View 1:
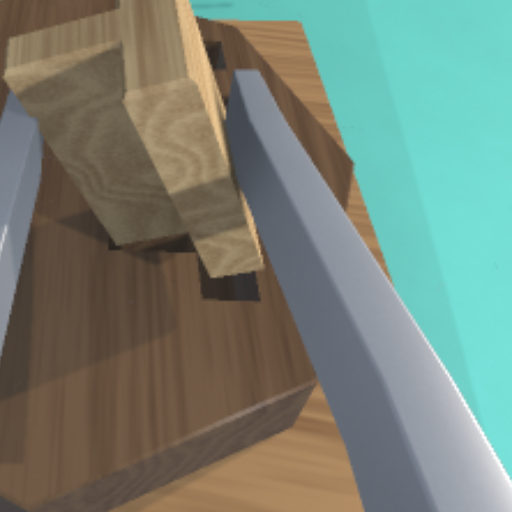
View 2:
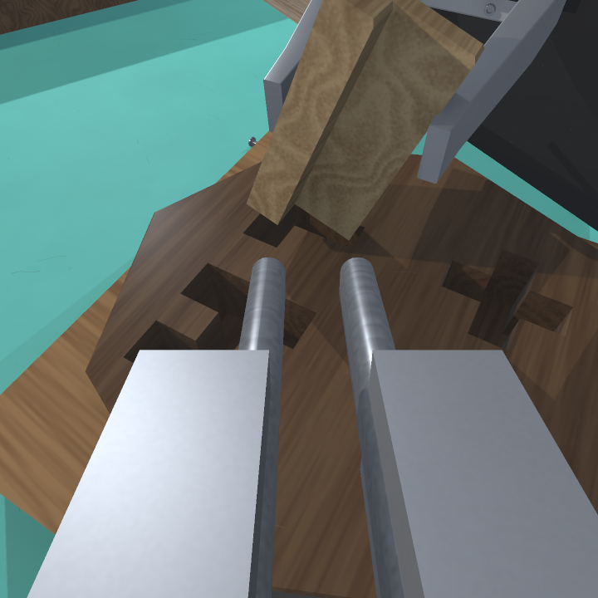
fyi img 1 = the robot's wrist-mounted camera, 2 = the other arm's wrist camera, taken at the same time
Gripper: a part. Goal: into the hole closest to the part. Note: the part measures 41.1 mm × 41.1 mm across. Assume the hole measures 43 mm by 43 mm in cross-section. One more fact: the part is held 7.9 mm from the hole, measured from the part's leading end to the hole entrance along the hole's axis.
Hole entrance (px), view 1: (178, 232)
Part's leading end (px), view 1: (181, 216)
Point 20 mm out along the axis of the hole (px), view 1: (184, 193)
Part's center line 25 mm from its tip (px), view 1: (160, 173)
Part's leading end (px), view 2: (312, 205)
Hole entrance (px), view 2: (312, 219)
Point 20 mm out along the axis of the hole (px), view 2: (313, 182)
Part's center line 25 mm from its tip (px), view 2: (335, 162)
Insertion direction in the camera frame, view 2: [0.00, 0.60, 0.80]
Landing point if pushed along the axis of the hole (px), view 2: (311, 219)
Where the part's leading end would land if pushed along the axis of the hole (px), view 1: (179, 231)
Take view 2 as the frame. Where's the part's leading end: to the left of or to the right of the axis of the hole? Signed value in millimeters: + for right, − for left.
0
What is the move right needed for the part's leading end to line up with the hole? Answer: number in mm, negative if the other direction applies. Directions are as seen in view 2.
0
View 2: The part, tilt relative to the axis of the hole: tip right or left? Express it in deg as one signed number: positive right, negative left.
-19
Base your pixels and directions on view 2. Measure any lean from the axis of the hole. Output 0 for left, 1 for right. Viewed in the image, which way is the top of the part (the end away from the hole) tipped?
1
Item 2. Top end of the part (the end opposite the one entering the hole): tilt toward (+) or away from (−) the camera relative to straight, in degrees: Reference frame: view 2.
5°
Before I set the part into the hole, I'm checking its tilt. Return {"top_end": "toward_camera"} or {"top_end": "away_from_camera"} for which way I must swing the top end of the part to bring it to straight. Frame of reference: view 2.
{"top_end": "away_from_camera"}
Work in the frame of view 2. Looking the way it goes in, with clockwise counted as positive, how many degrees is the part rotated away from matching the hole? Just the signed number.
-2
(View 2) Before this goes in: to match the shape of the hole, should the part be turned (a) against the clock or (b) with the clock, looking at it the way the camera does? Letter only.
b
